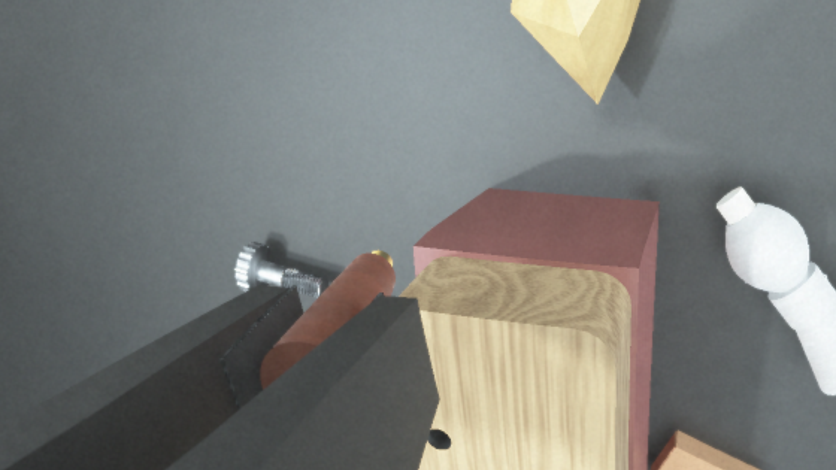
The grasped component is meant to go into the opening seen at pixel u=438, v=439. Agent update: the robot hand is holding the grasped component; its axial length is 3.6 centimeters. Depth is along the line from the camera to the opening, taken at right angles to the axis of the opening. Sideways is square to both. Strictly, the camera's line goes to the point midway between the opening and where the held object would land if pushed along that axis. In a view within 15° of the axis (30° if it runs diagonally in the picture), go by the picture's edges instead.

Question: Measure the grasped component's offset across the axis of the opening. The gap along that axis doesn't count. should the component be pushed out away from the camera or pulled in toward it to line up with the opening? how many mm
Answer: pushed out away from the camera, 24 mm
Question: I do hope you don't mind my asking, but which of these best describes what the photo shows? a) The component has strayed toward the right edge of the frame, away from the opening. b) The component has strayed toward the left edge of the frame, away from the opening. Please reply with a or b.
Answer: b
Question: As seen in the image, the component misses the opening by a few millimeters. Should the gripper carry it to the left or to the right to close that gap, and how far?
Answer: To the right, 25 mm
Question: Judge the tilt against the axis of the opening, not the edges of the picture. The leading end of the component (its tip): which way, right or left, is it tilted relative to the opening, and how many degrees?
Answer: Left, 9°
